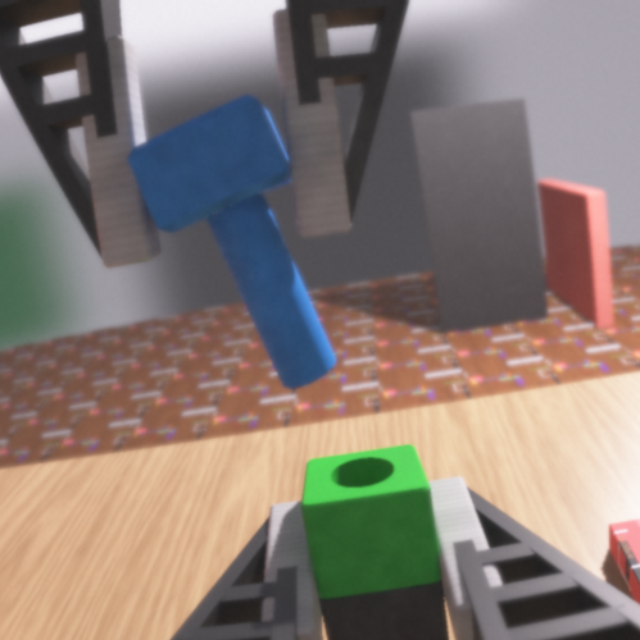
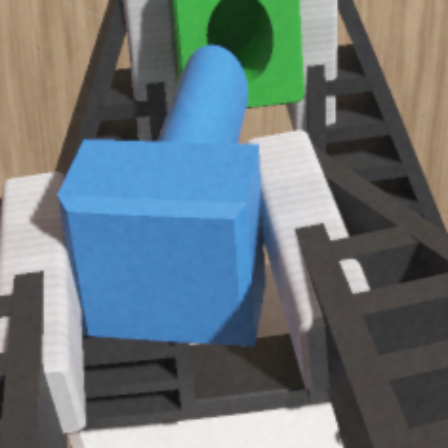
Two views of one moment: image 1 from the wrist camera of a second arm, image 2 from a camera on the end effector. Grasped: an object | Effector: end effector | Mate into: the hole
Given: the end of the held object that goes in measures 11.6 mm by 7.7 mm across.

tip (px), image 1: [309, 372]
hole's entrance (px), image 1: [362, 471]
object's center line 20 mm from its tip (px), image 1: [245, 230]
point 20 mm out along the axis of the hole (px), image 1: [339, 324]
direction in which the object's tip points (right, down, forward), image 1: [0.38, 0.88, 0.28]
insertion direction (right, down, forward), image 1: [0.14, 0.97, 0.19]
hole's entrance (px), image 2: [240, 39]
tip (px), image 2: [215, 89]
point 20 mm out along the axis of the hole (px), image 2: [263, 102]
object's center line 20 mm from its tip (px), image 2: [185, 188]
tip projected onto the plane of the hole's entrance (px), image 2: [203, 45]
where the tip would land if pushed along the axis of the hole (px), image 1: [327, 477]
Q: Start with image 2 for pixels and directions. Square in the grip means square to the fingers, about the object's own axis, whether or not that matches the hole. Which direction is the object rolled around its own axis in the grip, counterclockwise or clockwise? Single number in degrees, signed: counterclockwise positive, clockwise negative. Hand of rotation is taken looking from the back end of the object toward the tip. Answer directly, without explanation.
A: -3
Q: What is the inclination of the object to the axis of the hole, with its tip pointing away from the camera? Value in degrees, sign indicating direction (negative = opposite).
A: -2
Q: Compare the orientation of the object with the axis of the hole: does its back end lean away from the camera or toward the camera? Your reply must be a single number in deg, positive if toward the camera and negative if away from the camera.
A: -2
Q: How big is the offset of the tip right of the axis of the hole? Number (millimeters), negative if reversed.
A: -4.7
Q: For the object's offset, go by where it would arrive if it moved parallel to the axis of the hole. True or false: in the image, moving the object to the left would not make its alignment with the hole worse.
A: False
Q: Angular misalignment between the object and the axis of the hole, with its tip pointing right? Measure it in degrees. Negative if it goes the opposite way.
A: 15
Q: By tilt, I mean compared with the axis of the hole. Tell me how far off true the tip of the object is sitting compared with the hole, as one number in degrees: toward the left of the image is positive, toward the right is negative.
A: -15°
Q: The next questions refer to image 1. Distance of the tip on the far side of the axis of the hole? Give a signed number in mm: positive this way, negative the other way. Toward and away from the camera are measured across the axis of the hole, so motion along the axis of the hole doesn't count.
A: -0.1
